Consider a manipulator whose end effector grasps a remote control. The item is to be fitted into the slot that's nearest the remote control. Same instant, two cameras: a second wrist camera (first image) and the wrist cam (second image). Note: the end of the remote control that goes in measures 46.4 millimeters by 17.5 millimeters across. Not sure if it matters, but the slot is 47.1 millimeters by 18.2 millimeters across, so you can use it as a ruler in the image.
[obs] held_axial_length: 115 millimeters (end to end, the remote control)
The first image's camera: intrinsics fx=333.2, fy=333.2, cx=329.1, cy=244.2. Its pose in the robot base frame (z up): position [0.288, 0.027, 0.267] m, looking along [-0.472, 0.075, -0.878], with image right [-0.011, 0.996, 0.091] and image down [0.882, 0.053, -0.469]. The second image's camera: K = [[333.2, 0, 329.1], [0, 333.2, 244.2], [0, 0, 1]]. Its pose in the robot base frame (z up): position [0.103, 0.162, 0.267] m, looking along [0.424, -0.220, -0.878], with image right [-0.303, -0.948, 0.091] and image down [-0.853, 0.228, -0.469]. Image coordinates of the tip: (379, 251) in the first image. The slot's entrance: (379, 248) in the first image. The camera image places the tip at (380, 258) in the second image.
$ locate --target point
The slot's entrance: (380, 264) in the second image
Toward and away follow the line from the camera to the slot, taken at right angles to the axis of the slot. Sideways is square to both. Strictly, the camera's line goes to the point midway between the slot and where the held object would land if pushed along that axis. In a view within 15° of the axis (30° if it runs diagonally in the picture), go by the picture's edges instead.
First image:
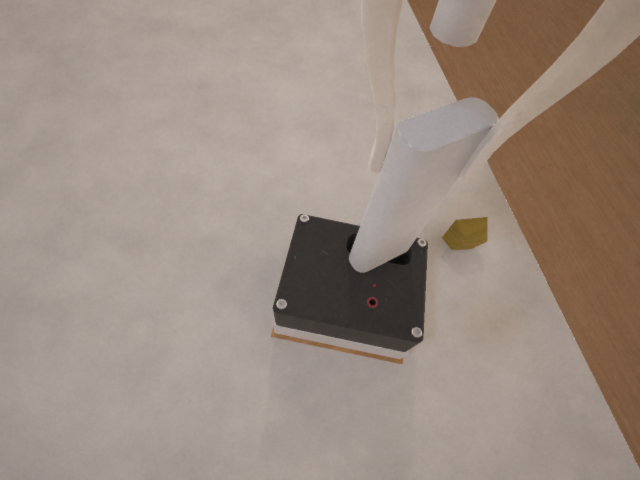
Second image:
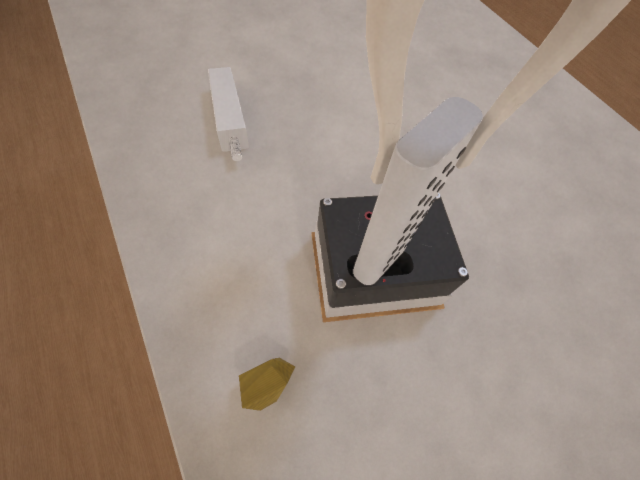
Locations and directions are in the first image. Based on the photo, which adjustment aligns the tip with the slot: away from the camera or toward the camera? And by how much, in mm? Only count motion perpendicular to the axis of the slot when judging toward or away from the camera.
Away, 3 mm
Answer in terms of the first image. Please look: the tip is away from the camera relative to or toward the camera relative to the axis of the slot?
Toward
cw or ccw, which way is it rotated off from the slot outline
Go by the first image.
ccw
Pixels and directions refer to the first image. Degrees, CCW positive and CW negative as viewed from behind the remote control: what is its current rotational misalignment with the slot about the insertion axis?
40°
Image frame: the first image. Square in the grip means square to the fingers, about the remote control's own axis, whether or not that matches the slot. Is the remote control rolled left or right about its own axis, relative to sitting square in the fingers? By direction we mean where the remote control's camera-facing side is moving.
Right
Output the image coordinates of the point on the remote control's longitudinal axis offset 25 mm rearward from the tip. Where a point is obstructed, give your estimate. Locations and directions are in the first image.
(389, 234)
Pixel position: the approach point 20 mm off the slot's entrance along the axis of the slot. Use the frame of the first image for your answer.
(386, 235)
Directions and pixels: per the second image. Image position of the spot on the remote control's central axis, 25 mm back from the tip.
(388, 241)
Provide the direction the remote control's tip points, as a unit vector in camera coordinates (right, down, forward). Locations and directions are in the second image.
[-0.07, 0.47, 0.88]
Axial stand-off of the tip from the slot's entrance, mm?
2 mm
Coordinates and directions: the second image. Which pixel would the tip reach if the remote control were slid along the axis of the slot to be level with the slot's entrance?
(379, 259)
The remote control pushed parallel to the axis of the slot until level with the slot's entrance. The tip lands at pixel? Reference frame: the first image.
(378, 253)
